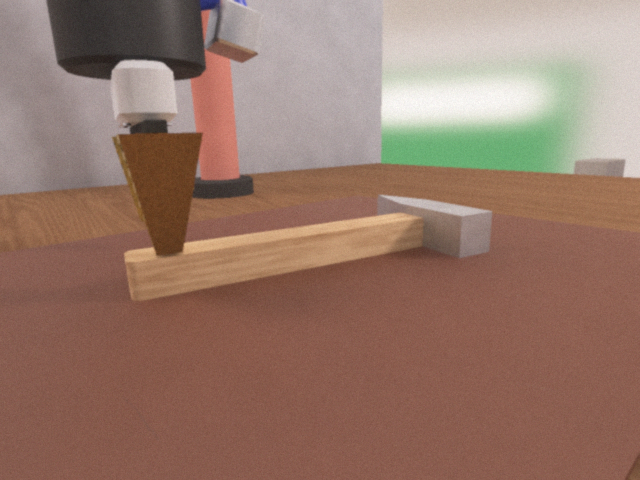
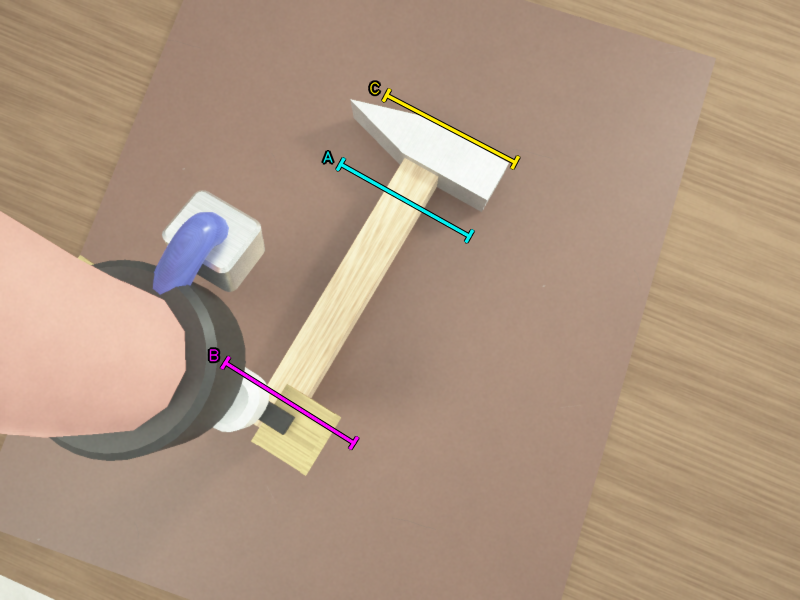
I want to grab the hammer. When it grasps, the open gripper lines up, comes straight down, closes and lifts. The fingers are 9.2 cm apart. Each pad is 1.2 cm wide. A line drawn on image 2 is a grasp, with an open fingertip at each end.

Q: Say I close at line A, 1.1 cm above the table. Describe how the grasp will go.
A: It's held firmly, and lifts cleanly.

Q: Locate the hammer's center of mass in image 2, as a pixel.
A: [427, 170]
